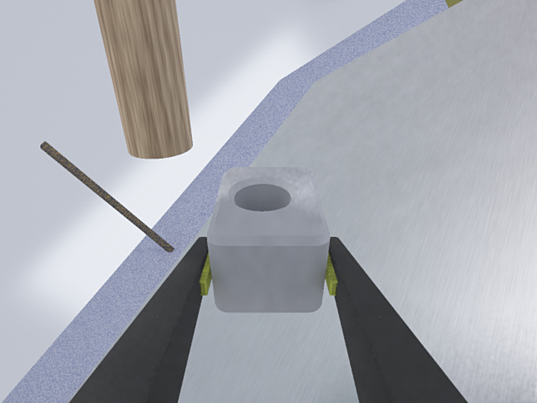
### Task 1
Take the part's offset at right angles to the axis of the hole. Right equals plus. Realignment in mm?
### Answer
31.3 mm

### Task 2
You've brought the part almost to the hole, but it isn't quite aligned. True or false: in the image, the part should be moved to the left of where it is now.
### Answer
False
